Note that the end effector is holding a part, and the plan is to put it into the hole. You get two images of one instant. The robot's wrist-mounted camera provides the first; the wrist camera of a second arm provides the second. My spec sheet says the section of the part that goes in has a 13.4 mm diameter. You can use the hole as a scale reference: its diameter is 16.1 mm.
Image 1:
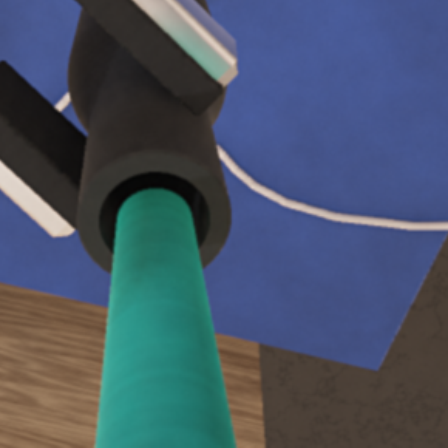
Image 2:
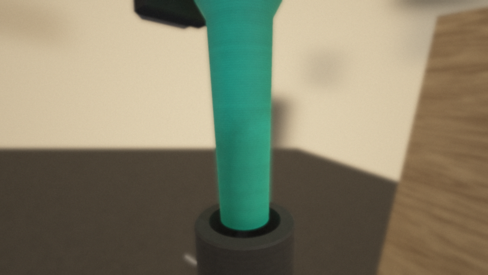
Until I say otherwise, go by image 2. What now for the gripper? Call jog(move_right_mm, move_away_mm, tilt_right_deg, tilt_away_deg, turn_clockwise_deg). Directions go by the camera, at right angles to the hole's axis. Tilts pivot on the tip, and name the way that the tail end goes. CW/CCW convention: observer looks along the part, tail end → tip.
jog(0.0, 0.0, 0, 0, 0)
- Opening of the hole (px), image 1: (154, 221)
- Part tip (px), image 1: (154, 221)
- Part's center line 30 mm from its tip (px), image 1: (162, 383)
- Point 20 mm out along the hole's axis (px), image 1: (159, 316)
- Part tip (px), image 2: (244, 217)
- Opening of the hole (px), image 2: (244, 218)
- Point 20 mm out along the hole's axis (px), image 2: (242, 129)
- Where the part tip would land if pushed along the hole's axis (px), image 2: (244, 218)
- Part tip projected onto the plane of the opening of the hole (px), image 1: (154, 221)
